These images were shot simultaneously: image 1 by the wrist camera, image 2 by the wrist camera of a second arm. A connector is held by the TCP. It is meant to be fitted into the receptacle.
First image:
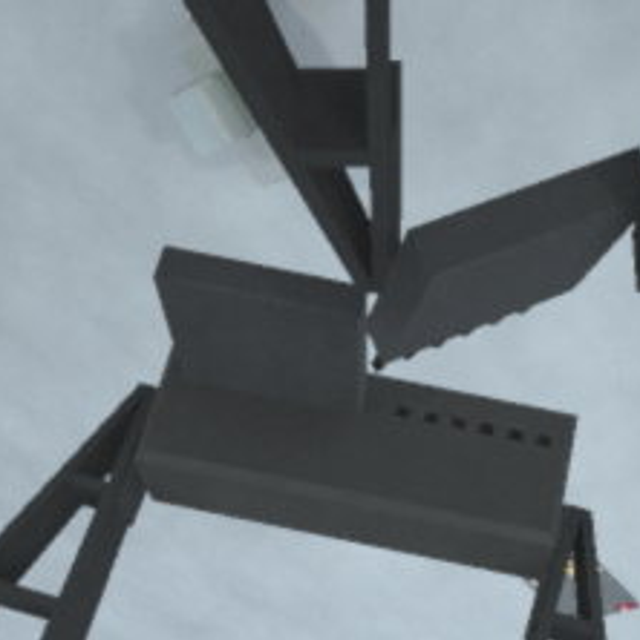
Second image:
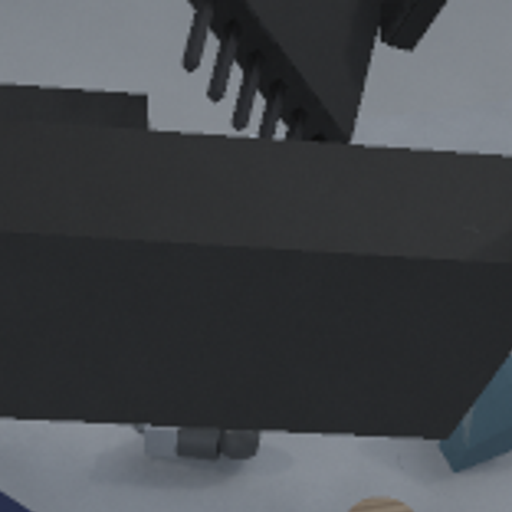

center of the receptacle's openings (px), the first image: [473, 424]
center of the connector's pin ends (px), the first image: [450, 337]
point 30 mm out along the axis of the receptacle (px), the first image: [498, 305]
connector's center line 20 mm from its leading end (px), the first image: [494, 273]
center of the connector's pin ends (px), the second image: [250, 139]
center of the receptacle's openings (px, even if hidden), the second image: [312, 282]
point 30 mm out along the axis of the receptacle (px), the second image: [290, 99]
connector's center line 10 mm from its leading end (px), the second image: [267, 70]
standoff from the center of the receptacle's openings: 22 mm
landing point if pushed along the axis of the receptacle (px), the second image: [264, 276]
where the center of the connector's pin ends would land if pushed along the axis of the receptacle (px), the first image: [438, 420]
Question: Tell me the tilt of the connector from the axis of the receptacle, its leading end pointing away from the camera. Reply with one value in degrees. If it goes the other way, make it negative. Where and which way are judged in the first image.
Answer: 12.7
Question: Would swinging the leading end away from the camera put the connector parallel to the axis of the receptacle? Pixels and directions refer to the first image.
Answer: no
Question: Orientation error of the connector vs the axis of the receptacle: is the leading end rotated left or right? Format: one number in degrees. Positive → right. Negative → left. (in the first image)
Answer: -13.4
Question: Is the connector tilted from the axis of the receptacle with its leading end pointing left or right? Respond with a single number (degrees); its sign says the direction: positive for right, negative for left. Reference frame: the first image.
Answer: -13.4
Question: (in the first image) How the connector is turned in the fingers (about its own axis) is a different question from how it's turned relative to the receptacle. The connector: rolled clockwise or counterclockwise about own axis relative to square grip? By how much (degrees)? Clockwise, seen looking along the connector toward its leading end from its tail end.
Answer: 25.6° counterclockwise
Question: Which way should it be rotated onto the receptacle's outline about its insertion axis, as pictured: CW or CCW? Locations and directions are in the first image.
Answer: CW
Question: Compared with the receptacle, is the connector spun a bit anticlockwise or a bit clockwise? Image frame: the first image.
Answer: anticlockwise
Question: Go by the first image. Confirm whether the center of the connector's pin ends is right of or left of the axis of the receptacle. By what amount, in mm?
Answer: 6 mm left
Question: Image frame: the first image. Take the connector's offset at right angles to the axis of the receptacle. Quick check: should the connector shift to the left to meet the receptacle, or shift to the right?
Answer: It should shift to the right.
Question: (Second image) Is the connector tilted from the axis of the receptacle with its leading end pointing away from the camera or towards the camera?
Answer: away
